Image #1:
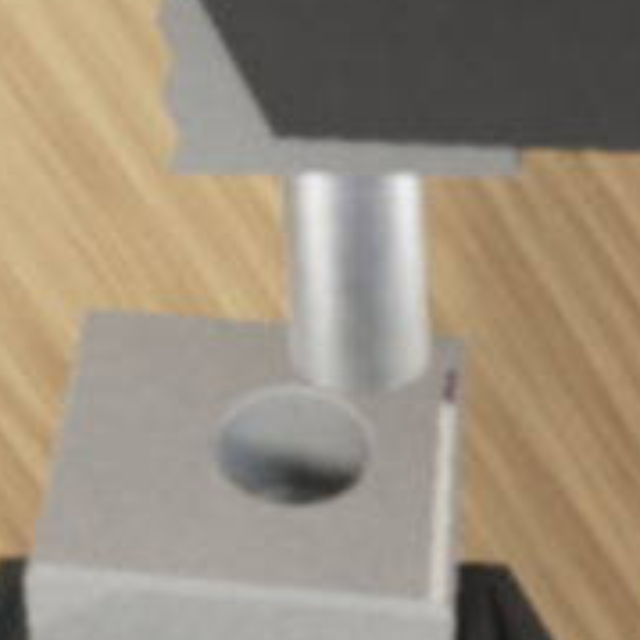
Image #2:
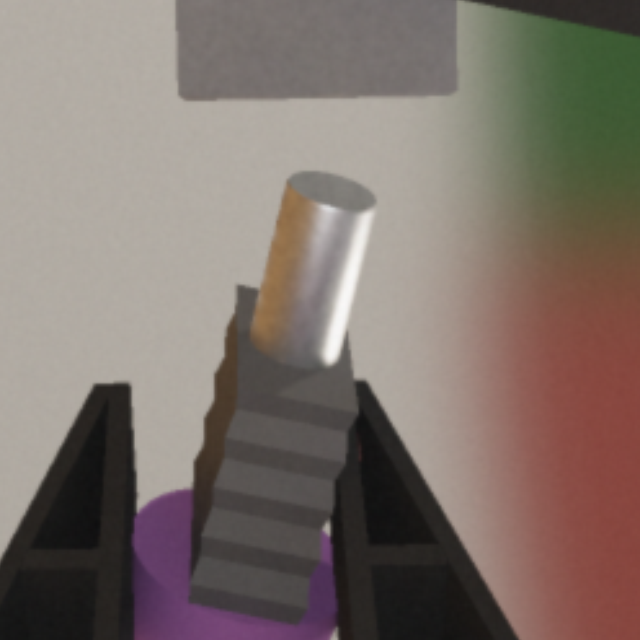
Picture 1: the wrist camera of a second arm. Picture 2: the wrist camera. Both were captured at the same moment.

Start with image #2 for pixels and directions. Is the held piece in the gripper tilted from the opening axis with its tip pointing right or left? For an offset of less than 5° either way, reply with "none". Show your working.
Tip at (332, 190)
30 mm back along its center line: (244, 542)
If it were straight, that would be at (337, 566)
The difference has a component of 92.7 px left
At about 12.88 px/mm, that's 92.7 / 12.88 = 7.2 mm
Its tail end leans asin(7.2 / 30) = 14° that way, so its tip points right
So: right
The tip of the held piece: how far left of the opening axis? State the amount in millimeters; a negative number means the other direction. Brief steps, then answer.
Tip at (332, 190), opening at (306, 69)
Gap along the axis ≈ 8.4 mm
Pushed straight in, it lands at (331, 80)
Its miss has a component of 24.3 px right
Scale that way ≈ 13.33 px/mm
Offset = 24.3 / 13.33 = 1.8 mm
So: -1.8
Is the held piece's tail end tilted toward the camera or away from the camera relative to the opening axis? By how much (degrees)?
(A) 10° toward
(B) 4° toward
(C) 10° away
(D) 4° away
D
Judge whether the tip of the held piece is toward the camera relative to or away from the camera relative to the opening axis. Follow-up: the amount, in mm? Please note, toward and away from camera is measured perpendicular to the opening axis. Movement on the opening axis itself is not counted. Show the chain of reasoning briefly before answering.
Image #2: tip at (332, 190), opening at (306, 69)
Image #1: tip at (360, 359), opening at (293, 444)
Let g be the gap along the axis, d the offset away from image #2's camera, and s the offset to the right in image #2
s ≈ 1.8 mm
In image #2 it looks 9.0 mm out along the axis: 0.97 g - 0.25 d = 9.0
In image #1 it looks 3.4 mm across the axis (right is positive): -1.0 d - 0.04 s = 3.4
Solving: g = 8.4 mm, d = -3.5 mm
So: toward, 3.5 mm
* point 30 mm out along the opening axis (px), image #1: (292, 0)
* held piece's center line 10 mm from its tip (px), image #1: (351, 185)
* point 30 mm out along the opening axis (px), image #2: (312, 443)
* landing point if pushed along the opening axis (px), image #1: (358, 472)
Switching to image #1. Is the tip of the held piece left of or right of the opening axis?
right
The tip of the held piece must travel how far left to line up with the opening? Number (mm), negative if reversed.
3.5
